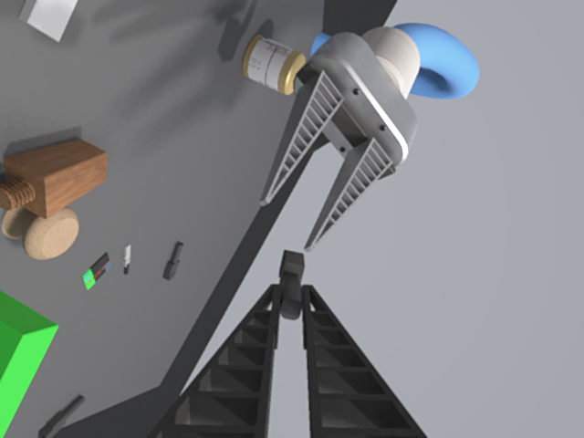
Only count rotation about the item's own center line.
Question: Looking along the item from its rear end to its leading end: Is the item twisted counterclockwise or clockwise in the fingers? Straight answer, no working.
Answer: clockwise
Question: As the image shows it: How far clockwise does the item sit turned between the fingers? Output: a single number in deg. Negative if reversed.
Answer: 11
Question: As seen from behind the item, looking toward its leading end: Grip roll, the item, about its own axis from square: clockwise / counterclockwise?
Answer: clockwise
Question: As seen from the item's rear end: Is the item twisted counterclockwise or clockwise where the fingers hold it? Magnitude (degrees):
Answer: clockwise, 11°
